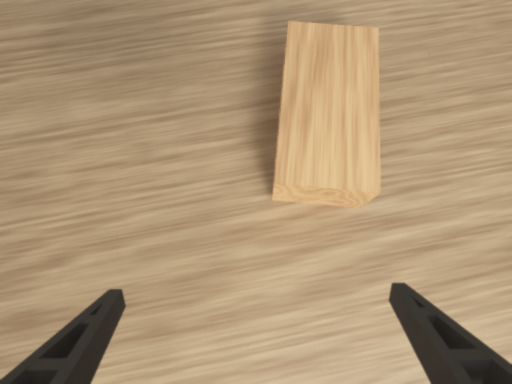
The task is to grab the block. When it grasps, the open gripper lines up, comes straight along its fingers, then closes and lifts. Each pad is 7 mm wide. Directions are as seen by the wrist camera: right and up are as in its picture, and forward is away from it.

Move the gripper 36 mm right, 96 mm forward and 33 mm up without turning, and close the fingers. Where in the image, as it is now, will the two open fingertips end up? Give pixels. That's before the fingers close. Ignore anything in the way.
(251, 188) and (383, 186)

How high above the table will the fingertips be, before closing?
18 mm

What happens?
It's held firmly, and lifts cleanly.

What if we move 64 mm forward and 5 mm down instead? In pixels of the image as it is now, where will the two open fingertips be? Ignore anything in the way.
(177, 265) and (336, 261)

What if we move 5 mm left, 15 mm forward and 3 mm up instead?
(127, 274) and (356, 269)
